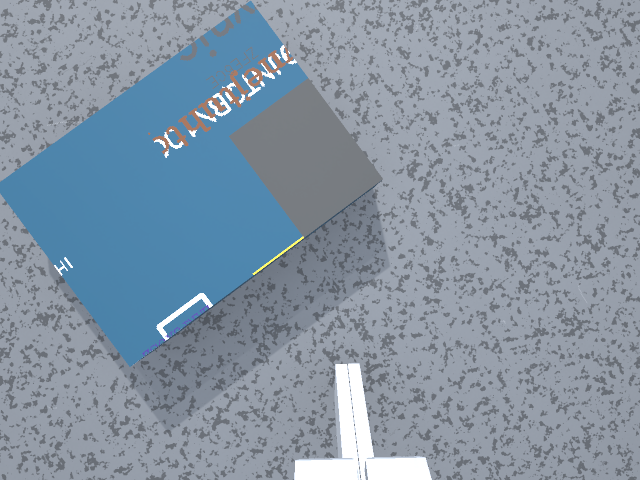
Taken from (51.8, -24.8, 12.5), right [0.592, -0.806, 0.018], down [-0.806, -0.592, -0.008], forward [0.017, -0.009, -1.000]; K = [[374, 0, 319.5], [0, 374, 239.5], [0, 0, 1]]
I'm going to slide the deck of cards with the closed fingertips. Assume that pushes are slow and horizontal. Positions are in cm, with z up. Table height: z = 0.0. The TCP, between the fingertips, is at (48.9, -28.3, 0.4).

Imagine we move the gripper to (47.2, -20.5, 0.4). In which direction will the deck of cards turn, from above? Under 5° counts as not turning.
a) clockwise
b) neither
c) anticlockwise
a
